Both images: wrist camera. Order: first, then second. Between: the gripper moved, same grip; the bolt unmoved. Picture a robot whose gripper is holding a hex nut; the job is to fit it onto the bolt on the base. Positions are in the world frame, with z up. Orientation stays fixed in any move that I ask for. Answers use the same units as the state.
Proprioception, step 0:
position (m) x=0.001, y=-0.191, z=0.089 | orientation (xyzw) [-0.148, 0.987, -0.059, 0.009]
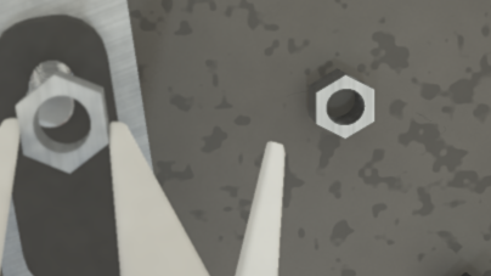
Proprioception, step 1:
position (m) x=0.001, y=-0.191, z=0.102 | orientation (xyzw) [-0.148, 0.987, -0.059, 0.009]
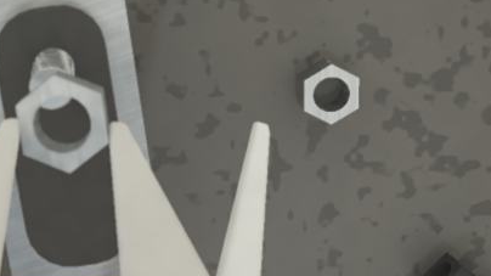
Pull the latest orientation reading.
[-0.148, 0.987, -0.059, 0.009]

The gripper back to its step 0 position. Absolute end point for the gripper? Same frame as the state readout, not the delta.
x=0.001, y=-0.191, z=0.089
